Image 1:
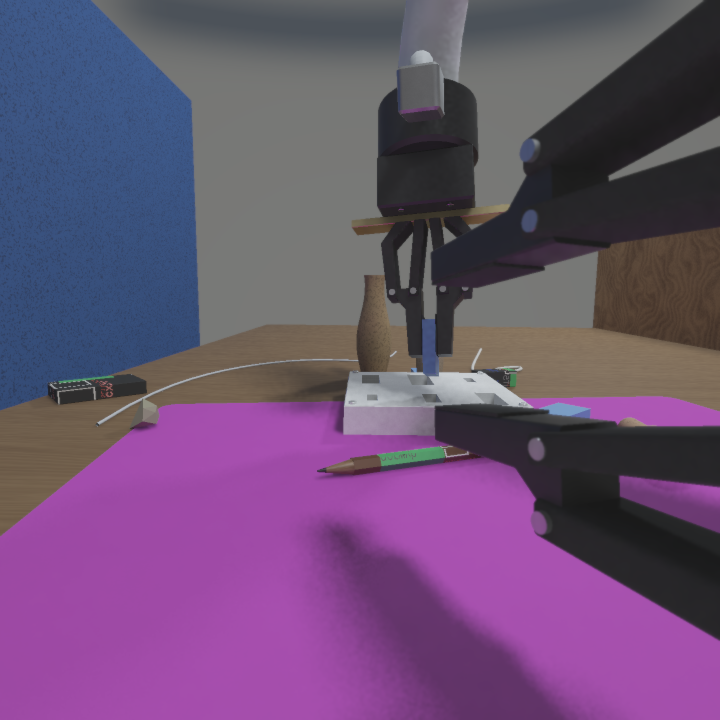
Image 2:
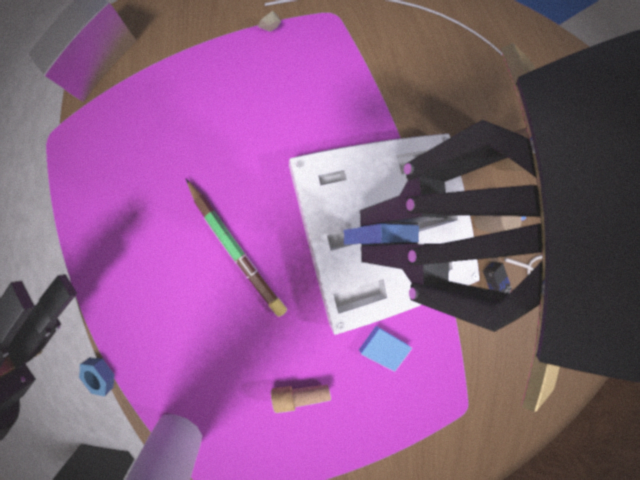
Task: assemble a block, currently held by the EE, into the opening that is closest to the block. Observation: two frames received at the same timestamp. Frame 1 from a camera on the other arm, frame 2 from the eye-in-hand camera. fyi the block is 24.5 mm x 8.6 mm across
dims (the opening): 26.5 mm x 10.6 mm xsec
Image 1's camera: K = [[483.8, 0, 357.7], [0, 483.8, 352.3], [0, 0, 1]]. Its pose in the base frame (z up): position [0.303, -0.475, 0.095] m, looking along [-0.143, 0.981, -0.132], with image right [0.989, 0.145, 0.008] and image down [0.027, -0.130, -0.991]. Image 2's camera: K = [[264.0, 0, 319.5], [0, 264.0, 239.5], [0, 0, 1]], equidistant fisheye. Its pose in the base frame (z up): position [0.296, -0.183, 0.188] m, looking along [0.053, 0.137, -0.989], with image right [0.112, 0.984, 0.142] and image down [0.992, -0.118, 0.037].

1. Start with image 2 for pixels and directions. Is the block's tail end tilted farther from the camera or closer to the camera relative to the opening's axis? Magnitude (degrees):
14 degrees farther
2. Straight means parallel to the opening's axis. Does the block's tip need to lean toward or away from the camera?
It needs to lean away from the camera.
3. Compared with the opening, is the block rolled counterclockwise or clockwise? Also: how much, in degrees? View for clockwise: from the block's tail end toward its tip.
14 degrees clockwise
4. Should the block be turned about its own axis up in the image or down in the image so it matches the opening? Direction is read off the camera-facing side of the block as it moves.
down
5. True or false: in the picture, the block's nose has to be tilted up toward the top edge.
True
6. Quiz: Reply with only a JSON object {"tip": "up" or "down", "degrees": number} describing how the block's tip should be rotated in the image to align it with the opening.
{"tip": "up", "degrees": 6}
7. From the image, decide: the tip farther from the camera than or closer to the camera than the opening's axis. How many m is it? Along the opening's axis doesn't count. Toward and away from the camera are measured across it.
0.0046 m farther
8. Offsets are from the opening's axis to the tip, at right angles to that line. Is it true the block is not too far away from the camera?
No
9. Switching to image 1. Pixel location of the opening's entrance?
[431, 397]
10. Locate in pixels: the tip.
[431, 375]
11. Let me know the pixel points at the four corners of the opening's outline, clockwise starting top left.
[421, 393], [436, 393], [442, 402], [426, 402]
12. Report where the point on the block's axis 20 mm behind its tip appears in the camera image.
[430, 346]
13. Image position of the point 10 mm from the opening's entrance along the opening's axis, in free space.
[431, 383]
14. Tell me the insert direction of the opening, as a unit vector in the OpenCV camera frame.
[-0.01, 0.99, 0.13]
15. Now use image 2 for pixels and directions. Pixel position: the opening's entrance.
[347, 238]
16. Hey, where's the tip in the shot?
[361, 237]
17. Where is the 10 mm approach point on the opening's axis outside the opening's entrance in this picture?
[351, 238]
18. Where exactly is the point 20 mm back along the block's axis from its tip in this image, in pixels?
[380, 235]
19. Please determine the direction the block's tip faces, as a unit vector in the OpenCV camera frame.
[-0.39, 0.04, 0.92]
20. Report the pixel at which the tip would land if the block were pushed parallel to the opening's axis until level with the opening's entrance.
[354, 236]
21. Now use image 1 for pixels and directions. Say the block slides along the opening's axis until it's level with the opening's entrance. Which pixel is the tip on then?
[430, 396]
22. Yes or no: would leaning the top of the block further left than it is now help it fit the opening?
no
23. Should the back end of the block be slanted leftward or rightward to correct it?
It should be slanted rightward.
